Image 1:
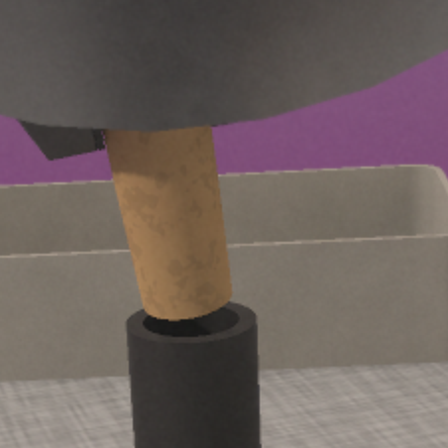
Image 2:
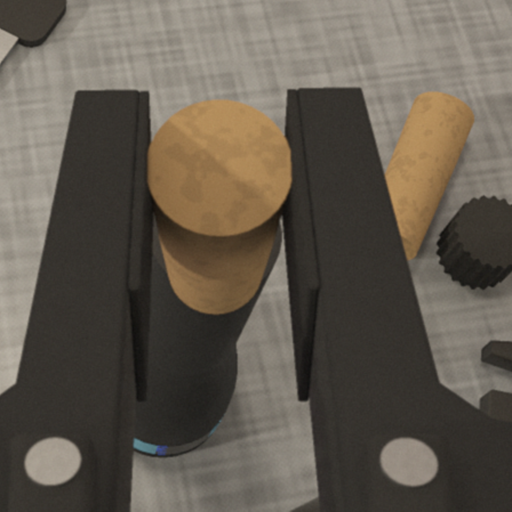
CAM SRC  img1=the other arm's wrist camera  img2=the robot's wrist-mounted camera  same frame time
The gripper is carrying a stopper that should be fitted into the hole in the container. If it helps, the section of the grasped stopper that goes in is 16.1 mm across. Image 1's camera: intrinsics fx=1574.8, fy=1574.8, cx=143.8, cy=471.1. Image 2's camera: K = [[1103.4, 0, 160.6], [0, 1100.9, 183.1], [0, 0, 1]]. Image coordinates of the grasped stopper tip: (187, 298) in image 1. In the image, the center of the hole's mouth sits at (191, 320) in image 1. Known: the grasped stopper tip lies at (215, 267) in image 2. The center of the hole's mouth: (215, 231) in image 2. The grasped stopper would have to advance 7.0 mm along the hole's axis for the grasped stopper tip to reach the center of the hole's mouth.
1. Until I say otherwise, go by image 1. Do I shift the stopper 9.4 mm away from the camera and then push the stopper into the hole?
Not yet. Swing the stopper's top 6.6° right and 7.0° away from the camera, pivoting on its tip. Then make that move, and slide it straight in.
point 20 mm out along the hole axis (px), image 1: (185, 204)
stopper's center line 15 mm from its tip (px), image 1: (172, 212)
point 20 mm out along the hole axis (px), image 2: (233, 176)
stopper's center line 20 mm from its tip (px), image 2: (216, 228)
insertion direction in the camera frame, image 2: [-0.09, 0.44, 0.89]
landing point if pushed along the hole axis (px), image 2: (209, 284)
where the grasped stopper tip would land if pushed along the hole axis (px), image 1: (189, 339)
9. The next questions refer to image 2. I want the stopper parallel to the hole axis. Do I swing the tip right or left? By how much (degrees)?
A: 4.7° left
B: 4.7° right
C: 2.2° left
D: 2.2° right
A
